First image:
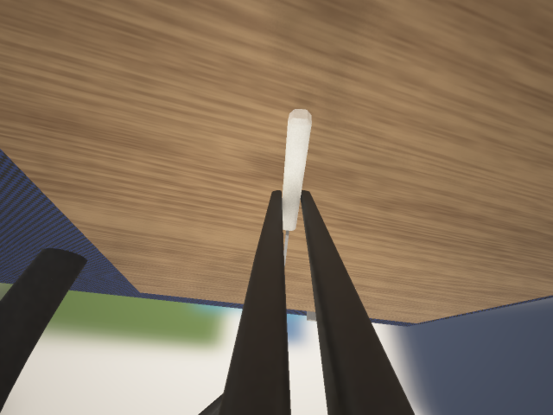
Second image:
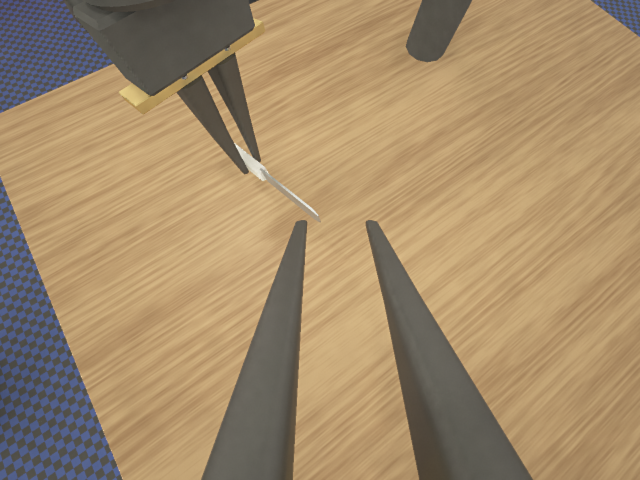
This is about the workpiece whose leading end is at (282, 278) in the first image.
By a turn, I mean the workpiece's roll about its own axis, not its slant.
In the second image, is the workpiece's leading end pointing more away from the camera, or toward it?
toward
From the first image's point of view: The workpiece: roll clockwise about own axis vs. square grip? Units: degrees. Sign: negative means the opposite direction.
+7
